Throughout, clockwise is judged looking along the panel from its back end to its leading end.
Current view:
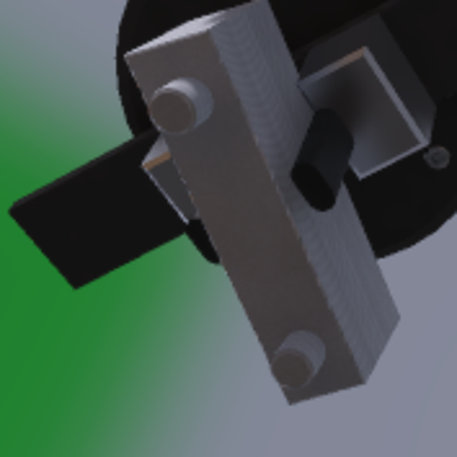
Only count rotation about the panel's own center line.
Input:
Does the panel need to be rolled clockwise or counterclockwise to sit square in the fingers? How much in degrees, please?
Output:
9.8 degrees clockwise
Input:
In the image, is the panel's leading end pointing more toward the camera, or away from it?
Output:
Toward
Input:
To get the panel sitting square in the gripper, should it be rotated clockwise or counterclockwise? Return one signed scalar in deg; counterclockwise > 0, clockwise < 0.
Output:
-9.8
